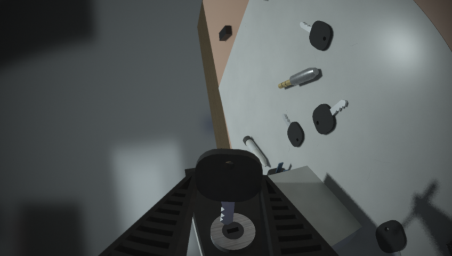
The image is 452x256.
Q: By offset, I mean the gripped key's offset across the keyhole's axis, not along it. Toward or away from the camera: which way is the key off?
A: Toward the camera

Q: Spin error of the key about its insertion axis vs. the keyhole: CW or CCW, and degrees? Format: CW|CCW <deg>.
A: CW 19

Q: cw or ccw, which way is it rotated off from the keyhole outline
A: cw

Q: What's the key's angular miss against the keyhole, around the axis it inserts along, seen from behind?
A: 19 degrees clockwise

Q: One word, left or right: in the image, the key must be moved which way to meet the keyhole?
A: right

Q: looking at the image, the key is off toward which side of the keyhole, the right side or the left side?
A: the left side
